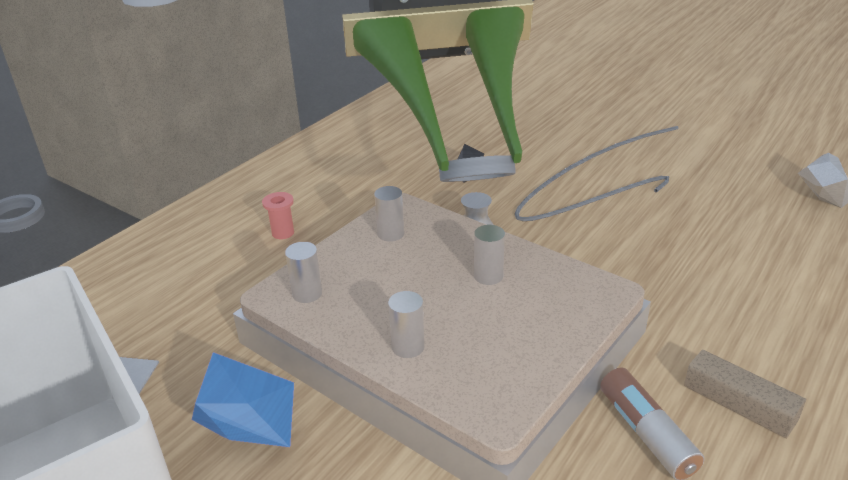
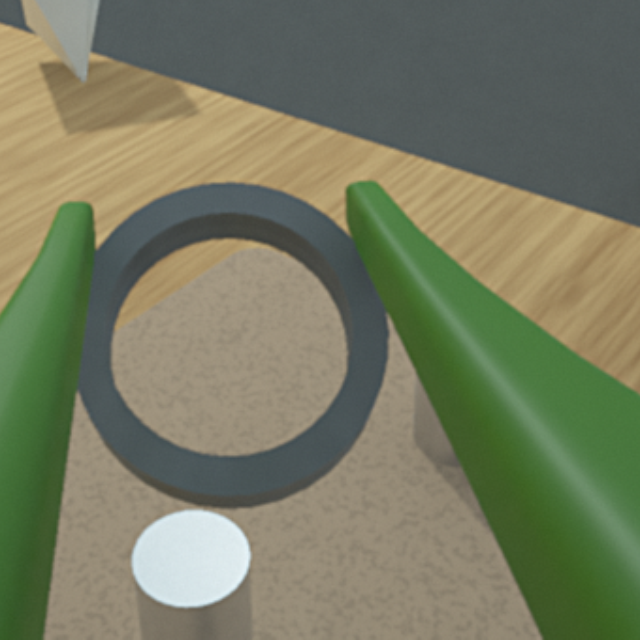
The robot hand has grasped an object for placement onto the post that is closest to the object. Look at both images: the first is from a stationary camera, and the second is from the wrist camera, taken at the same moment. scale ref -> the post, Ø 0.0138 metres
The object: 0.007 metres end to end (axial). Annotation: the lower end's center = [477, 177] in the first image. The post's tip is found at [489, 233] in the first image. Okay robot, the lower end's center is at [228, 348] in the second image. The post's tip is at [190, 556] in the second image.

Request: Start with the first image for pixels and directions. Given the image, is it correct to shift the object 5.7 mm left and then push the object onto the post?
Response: Not yet. That move goes the wrong way. Swing the object's upper end 6.4° right and 33.9° towards the camera, pivoting on its lower end. Shift the object 5.7 mm right. Then guide it straight on.

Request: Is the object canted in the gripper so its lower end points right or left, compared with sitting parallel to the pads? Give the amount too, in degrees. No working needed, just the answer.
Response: 1.2° left

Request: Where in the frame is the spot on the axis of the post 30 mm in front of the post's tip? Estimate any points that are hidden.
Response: [491, 175]

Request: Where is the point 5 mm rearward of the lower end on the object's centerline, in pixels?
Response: [476, 166]

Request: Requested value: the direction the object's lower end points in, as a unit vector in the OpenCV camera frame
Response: [0.09, 1.00, 0.01]

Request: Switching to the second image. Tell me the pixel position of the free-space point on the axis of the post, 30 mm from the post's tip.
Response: [174, 352]

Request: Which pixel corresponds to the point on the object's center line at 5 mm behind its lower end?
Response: [228, 334]

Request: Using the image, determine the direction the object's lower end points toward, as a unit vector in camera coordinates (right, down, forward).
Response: [0.03, 0.52, 0.86]

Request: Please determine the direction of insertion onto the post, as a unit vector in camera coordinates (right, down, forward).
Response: [0.05, 0.91, 0.41]

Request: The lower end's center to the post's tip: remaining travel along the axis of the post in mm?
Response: 29.7 mm

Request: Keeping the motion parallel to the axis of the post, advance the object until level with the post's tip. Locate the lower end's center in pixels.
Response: [240, 550]

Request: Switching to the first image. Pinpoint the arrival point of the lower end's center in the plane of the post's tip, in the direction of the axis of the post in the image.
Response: [477, 234]
